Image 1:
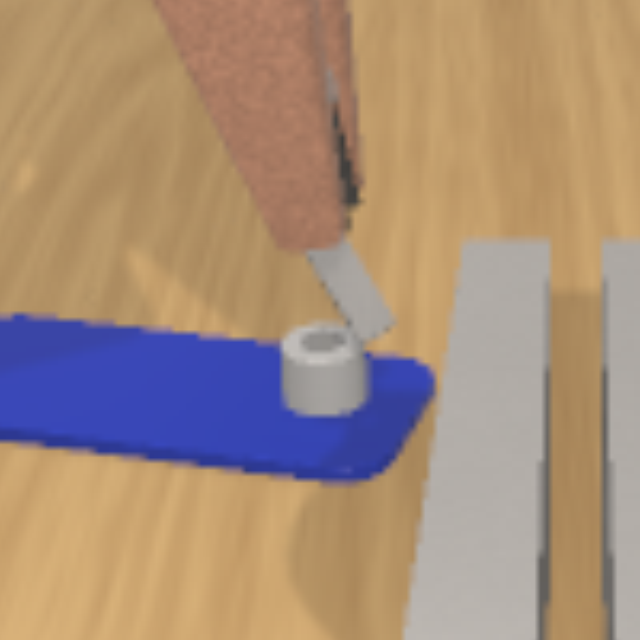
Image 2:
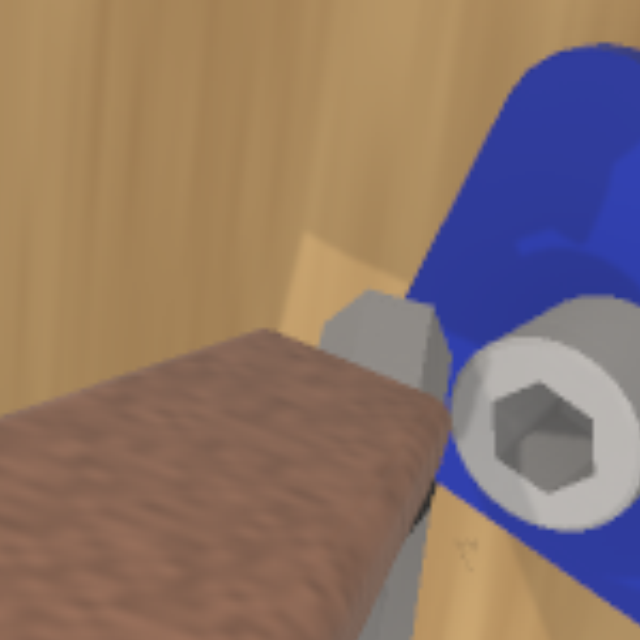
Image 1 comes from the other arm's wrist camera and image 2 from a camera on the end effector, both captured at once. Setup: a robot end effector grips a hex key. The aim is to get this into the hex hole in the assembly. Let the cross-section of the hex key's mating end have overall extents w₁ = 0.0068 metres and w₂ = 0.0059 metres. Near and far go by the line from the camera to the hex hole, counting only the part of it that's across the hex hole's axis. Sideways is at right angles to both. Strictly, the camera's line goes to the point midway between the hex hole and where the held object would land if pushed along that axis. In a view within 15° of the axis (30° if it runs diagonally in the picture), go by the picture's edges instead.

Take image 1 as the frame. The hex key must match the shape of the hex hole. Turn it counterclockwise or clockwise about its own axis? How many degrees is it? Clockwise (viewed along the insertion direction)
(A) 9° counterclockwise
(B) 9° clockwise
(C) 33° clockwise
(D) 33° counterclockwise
B
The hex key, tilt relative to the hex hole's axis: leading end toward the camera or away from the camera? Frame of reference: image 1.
Toward
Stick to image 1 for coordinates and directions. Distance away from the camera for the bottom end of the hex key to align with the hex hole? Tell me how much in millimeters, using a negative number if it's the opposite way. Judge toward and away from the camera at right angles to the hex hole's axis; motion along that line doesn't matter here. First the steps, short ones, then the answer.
Image 1: leading end at [377, 331], hex hole at [322, 341]
Image 2: leading end at [389, 336], hex hole at [543, 438]
Let g be the gap along the axis, d the offset away from image 1's camera, and s the offset to the right in image 1
s ≈ 7.9 mm
In image 1 it looks 0.9 mm out along the axis: 0.89 g + 0.46 d - 0.01 s = 0.9
In image 2 it looks -9.4 mm across the axis (down is positive): 0.64 d - 0.77 s = -9.4
Solving: g = 3.8 mm, d = -5.2 mm
Answer: 5.2
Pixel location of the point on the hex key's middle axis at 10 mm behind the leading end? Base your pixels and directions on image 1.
[342, 274]
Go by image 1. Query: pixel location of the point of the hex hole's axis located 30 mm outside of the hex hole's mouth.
[311, 151]
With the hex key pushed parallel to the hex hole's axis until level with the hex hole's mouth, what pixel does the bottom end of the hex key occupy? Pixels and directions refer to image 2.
[427, 317]
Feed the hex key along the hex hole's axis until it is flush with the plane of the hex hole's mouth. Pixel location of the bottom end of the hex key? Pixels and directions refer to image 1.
[378, 354]
